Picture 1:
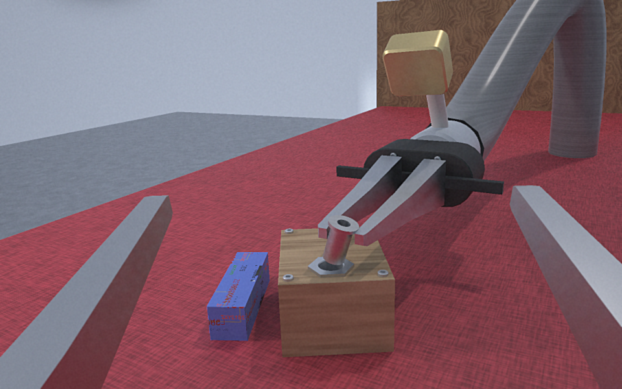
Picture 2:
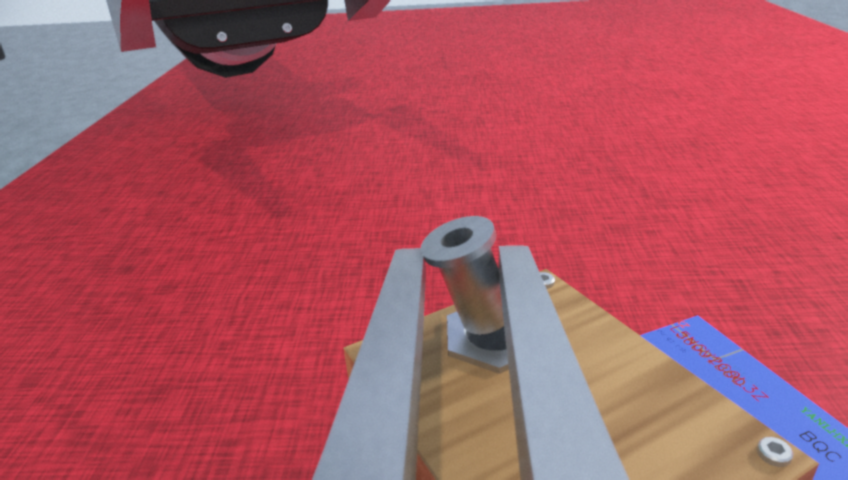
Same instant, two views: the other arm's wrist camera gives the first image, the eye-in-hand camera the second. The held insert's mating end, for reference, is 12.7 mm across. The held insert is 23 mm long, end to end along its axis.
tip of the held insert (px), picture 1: [333, 258]
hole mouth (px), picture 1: [331, 264]
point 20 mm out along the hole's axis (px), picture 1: [330, 232]
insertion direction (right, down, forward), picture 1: [0.04, 0.96, 0.29]
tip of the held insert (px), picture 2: [487, 316]
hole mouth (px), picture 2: [494, 330]
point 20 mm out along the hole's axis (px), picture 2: [495, 261]
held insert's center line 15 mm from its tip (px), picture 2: [468, 266]
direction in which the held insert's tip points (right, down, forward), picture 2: [0.34, 0.81, 0.47]
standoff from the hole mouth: 4 mm
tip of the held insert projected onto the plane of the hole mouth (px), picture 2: [487, 330]
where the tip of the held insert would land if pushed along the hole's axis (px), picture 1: [333, 265]

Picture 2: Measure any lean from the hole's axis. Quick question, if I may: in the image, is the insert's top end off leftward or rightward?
It is off 17° leftward.

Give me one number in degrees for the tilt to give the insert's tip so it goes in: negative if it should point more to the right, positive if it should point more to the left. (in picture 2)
+17°

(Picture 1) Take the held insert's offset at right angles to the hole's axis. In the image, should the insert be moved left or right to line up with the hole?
Left
